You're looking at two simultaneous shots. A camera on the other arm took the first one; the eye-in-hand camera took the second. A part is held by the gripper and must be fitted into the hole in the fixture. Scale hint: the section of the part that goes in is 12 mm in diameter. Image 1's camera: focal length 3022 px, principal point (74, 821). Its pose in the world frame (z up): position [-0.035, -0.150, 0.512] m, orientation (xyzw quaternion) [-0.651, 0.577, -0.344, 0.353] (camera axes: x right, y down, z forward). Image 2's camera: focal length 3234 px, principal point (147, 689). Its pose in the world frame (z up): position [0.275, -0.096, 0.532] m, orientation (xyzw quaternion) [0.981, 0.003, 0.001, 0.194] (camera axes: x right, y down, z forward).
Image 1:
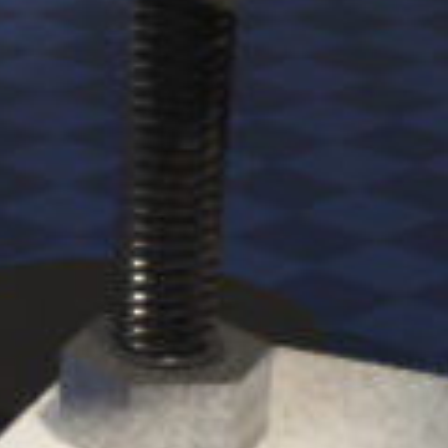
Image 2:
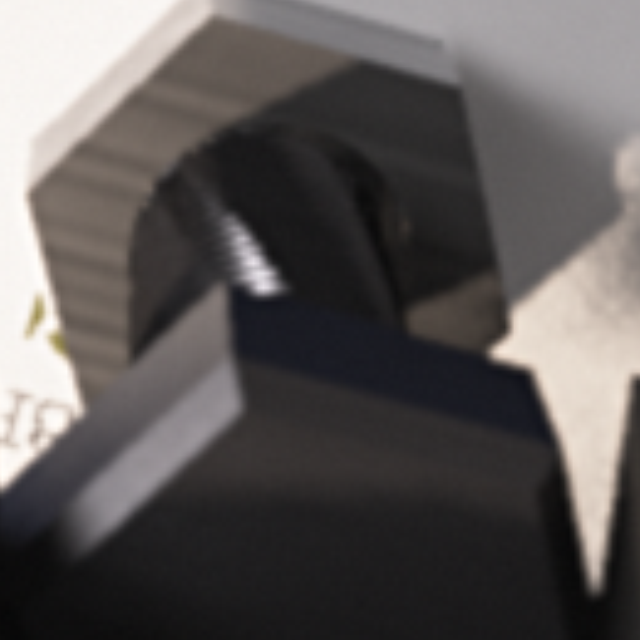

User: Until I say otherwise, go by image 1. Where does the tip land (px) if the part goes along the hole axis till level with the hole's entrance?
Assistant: (162, 349)
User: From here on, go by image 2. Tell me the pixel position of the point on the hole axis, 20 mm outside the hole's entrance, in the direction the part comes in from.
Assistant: (287, 388)
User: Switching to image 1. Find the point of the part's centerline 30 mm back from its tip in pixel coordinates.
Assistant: (177, 83)
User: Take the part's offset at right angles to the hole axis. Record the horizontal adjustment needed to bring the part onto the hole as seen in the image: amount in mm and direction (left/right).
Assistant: 0.7 mm right
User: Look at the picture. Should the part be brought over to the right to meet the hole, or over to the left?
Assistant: right
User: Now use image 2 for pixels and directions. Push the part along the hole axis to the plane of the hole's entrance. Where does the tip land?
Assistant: (256, 249)
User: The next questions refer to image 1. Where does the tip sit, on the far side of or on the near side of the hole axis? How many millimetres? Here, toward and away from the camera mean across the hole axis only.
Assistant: Near side, 0.6 mm
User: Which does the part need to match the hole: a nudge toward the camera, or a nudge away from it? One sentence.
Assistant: It needs a nudge away from the camera.
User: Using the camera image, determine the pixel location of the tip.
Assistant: (162, 348)
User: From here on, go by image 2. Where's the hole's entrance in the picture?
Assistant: (270, 263)
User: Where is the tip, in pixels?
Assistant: (256, 249)
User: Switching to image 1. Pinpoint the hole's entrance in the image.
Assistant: (168, 347)
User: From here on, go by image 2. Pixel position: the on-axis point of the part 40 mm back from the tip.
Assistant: (291, 536)
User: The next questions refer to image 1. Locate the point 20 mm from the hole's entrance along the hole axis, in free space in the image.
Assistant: (179, 174)
